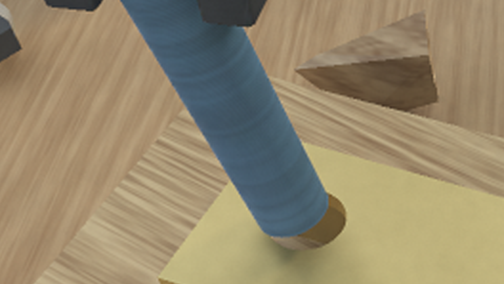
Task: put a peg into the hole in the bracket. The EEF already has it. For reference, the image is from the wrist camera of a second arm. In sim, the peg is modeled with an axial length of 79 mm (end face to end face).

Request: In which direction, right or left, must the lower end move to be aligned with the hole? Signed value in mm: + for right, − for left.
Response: +3

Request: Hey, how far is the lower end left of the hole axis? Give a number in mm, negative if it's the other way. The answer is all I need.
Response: +3

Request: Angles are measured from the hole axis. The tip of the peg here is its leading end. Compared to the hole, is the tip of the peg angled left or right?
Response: Right.

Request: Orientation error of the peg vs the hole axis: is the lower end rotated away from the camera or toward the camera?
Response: toward

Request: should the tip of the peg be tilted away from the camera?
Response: yes

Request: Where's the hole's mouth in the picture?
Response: (306, 219)

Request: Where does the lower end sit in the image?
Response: (293, 209)

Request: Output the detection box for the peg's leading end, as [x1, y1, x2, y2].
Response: [257, 182, 328, 237]

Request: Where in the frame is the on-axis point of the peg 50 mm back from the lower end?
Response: (203, 48)

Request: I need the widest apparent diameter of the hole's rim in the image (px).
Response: 81 px

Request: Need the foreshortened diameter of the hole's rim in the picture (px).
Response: 59 px

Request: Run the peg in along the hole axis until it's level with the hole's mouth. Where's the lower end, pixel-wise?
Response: (296, 221)
